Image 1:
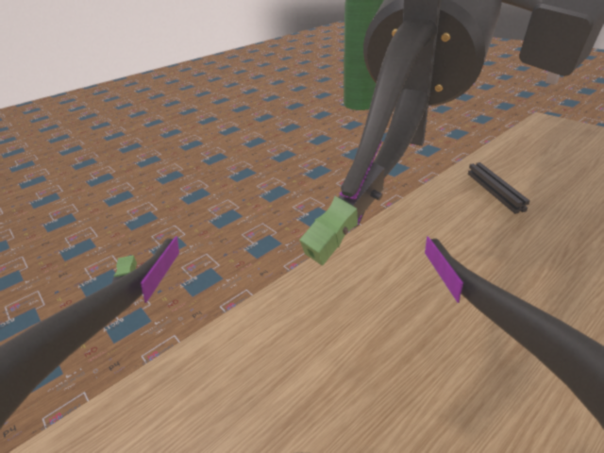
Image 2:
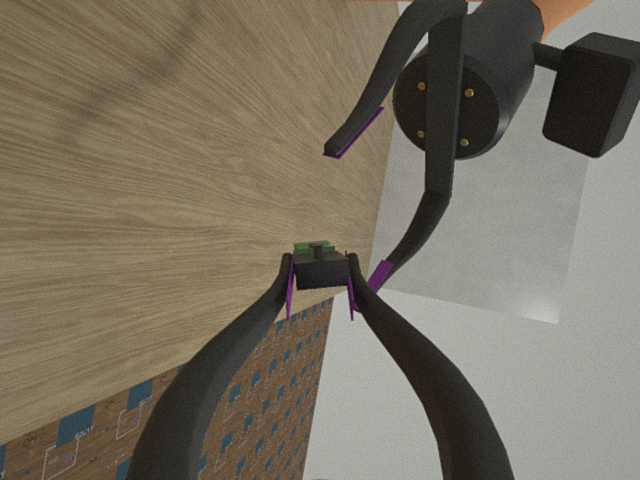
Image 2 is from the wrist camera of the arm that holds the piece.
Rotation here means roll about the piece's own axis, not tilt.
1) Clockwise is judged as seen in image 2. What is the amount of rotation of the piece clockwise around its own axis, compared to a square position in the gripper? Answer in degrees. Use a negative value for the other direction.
-5
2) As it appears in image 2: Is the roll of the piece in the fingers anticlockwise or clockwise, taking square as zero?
Anticlockwise
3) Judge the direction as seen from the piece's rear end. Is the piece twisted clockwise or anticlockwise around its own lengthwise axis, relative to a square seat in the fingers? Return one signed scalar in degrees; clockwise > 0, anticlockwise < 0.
-5
